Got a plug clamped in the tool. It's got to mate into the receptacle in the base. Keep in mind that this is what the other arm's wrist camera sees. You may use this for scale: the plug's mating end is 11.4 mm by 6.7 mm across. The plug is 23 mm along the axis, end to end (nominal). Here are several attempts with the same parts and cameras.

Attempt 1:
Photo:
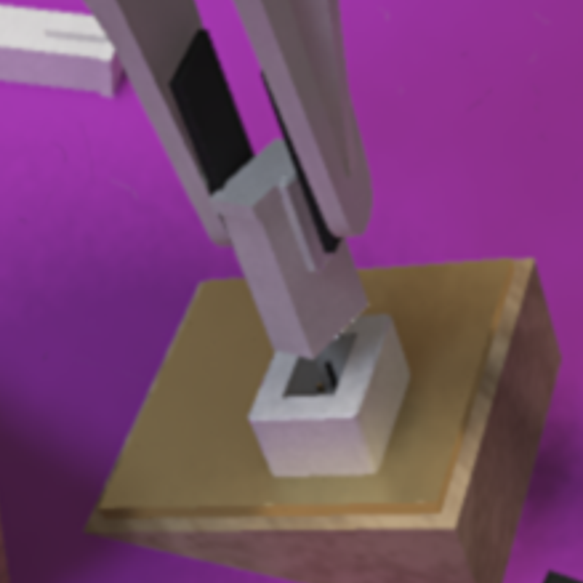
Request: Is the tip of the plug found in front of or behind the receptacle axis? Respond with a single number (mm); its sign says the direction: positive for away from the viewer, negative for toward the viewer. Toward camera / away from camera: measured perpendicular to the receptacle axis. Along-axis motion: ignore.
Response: -1
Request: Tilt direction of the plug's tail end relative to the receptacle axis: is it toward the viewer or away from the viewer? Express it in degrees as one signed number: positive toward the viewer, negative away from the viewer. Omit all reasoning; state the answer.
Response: -3

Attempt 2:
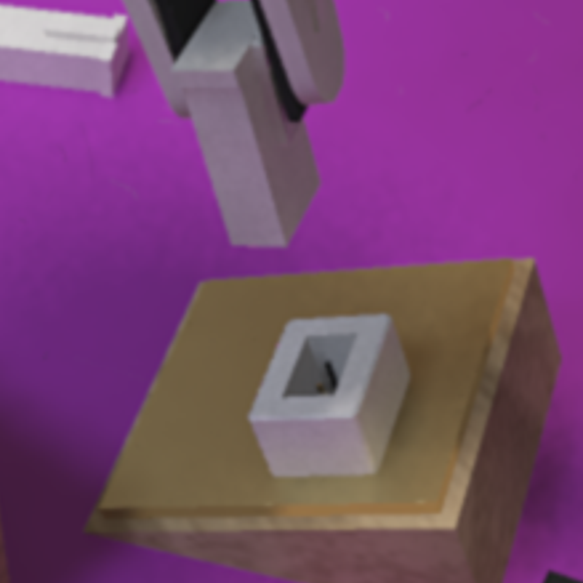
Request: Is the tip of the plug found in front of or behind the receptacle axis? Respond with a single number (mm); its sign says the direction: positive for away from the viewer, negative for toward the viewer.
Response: -11
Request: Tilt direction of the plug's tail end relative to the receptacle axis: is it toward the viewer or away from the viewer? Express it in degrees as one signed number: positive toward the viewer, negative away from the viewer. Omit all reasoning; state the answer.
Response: 2

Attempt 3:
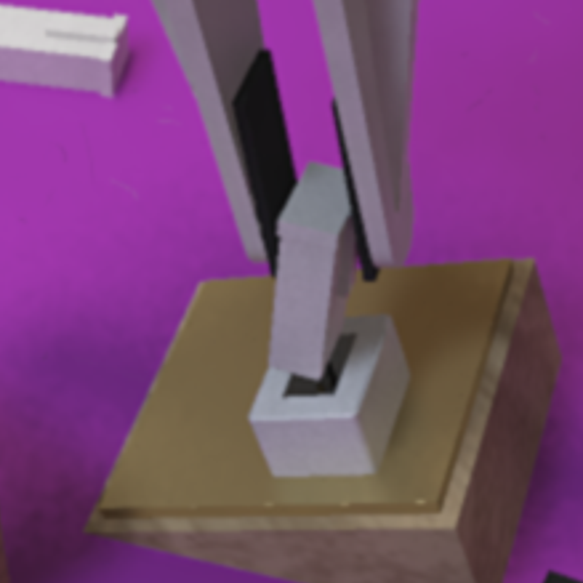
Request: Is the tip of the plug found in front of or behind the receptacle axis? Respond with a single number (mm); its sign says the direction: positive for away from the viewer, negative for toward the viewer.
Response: 1
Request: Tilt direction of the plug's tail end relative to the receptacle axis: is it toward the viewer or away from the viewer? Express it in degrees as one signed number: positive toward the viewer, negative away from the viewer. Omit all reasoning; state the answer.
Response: 7

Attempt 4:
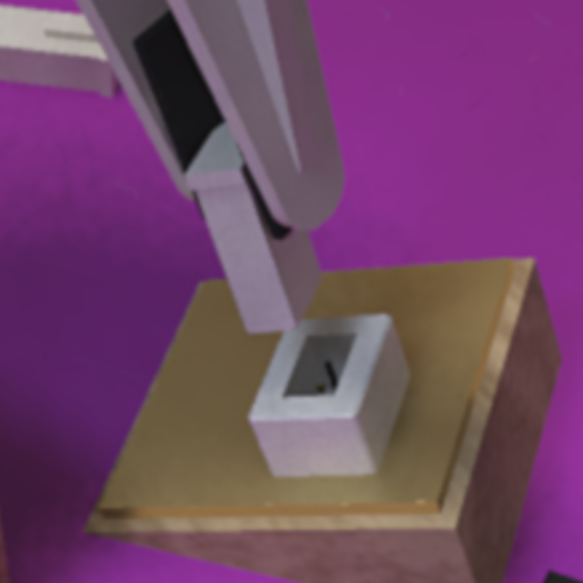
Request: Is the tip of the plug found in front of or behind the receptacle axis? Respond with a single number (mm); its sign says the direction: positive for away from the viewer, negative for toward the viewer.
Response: 3
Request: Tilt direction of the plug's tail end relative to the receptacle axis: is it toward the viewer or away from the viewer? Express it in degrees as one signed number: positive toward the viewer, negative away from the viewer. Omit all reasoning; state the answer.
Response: -6
